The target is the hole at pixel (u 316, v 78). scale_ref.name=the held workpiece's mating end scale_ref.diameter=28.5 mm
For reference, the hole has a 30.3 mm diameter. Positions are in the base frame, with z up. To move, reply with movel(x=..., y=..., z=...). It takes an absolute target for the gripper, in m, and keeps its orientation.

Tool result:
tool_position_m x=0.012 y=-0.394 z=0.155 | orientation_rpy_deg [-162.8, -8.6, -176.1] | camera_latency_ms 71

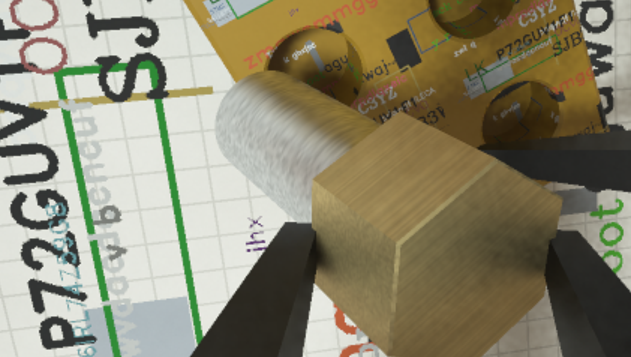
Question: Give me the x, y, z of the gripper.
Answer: x=0.012 y=-0.394 z=0.155

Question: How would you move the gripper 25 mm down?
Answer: movel(x=0.012, y=-0.394, z=0.130)
